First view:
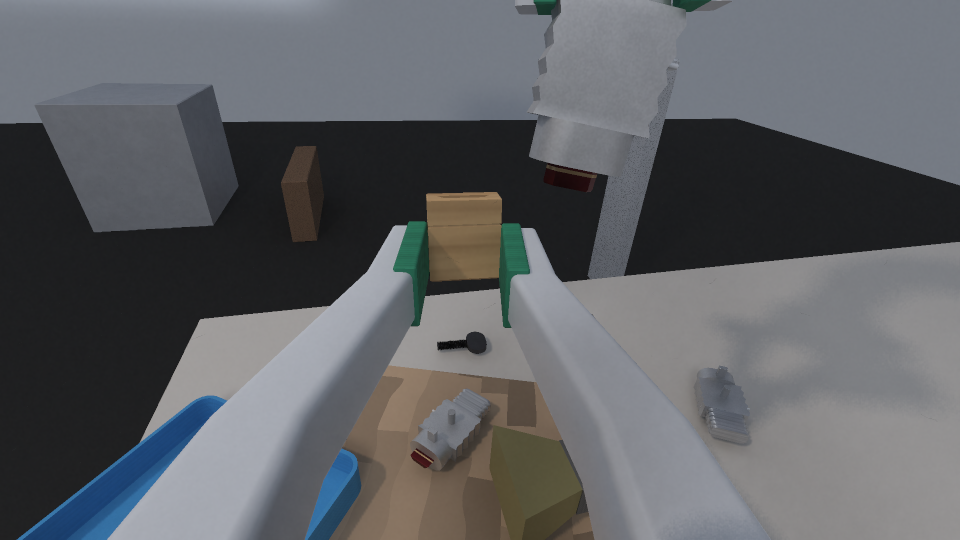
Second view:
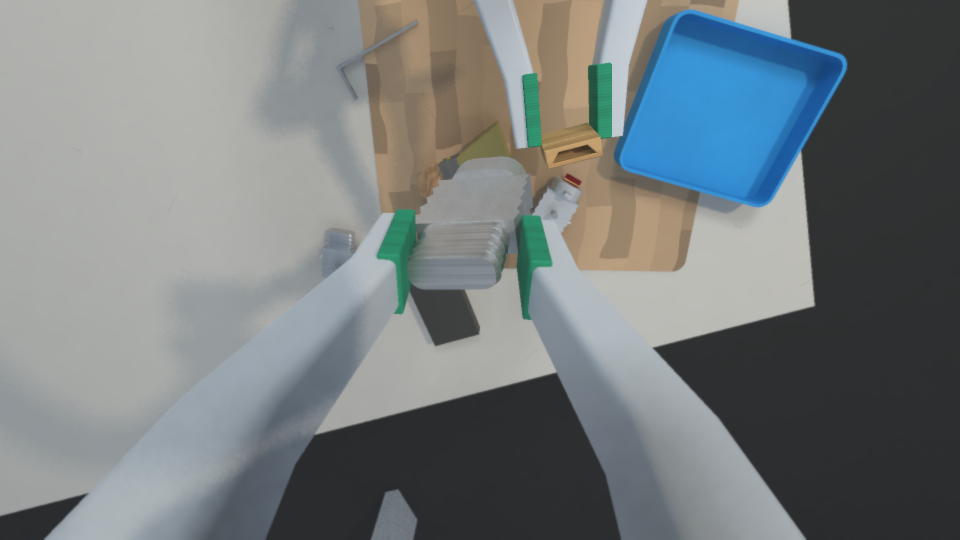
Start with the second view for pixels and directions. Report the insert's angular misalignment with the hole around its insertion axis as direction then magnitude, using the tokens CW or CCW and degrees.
CW 6
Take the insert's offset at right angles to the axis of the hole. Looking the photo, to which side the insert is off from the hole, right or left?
Left
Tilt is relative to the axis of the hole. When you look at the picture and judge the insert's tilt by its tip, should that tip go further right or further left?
The tip should go further left.
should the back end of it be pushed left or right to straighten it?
right
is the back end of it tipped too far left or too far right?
left
